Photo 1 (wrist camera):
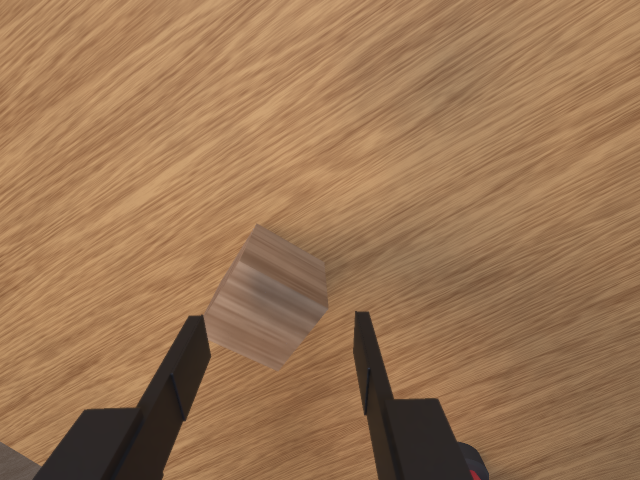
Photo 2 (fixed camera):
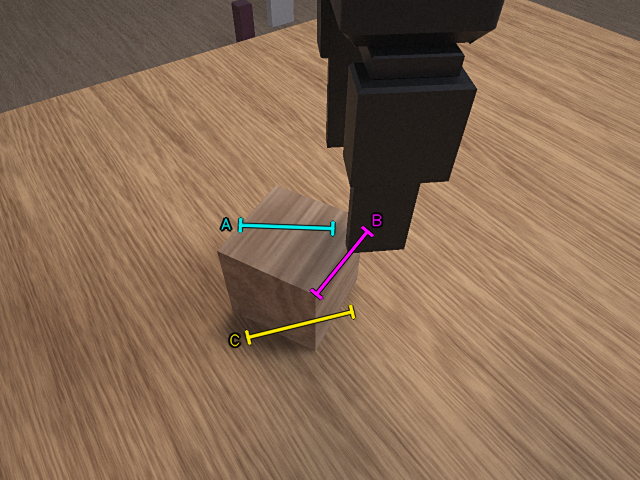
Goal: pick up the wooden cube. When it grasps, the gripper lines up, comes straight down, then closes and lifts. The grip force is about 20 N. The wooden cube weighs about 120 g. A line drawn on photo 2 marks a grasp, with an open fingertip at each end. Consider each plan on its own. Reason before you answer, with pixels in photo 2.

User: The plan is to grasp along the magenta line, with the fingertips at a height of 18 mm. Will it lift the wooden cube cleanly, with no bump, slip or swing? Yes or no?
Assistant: Open fingertips: (316, 294) and (367, 231)
Way in: a finger hits the wooden cube at (334, 260).
Answer: No

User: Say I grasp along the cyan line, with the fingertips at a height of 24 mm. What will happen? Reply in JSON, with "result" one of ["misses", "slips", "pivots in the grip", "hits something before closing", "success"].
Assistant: Open fingertips: (240, 225) and (332, 228)
Way in: clear.
The fingers overlap it by 36 mm from their tips.
They meet a corner or a slope.
That's too steep for friction to hold.
Answer: {"result": "slips"}
